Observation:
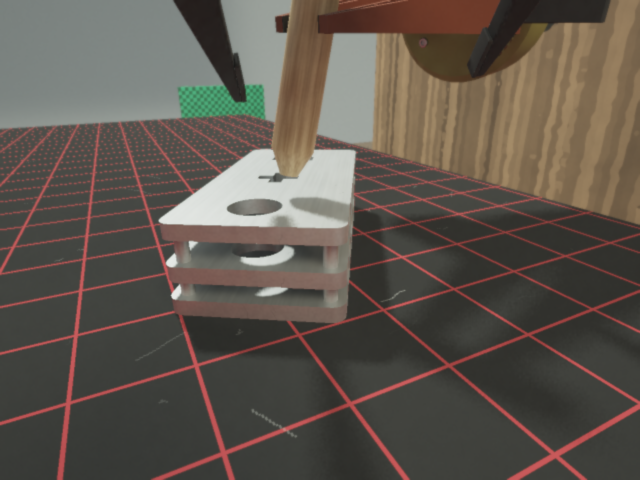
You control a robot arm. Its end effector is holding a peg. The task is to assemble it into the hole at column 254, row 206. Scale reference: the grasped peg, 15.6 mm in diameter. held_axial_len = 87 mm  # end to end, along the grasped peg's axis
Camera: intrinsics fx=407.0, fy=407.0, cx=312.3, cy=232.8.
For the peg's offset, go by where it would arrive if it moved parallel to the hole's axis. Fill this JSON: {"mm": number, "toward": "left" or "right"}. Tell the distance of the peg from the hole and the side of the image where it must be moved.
{"mm": 12.8, "toward": "left"}

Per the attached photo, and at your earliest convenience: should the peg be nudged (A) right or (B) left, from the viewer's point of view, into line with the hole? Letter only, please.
B

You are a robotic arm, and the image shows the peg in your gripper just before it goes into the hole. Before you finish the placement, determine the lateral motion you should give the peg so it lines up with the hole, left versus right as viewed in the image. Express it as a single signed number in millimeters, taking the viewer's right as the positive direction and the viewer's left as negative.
-12.8 mm

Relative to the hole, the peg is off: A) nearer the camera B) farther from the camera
B

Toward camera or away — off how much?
10.7 mm away from the camera.

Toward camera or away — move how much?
10.7 mm toward the camera.

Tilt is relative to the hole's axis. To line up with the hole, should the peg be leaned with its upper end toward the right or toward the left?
Its upper end should be leaned toward the left.

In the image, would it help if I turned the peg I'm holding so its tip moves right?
Yes

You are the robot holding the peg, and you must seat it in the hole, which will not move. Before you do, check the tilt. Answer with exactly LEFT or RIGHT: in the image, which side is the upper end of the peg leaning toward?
RIGHT

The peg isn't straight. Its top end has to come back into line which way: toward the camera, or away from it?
toward
